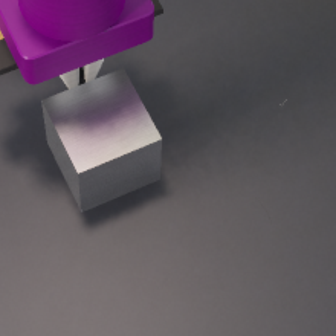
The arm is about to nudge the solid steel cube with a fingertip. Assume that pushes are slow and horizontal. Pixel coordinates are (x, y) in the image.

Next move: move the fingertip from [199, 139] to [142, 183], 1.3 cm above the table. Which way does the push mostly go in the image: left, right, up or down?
left

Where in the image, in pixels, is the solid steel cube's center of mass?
[102, 140]

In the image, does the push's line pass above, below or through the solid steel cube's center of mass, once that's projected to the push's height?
Below it

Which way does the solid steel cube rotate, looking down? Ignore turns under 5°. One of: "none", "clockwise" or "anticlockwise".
clockwise
